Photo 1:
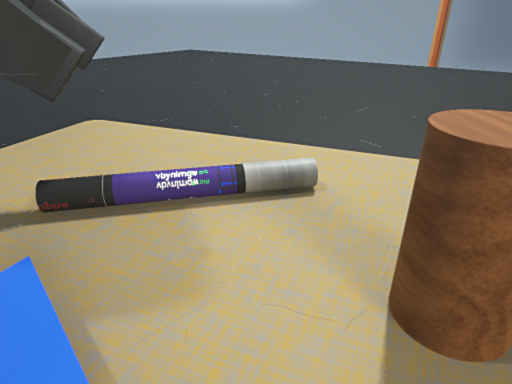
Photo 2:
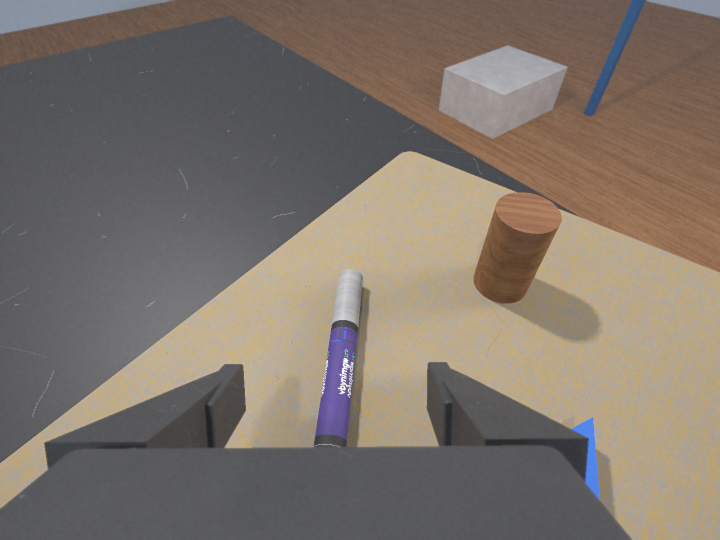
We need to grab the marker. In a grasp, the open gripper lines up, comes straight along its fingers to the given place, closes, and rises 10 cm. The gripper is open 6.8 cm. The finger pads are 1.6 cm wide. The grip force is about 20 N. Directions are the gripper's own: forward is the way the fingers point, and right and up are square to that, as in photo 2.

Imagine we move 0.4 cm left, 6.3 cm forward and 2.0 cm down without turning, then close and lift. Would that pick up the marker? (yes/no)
yes

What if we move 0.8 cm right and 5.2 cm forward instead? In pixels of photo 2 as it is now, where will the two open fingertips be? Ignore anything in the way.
(291, 342) and (426, 340)
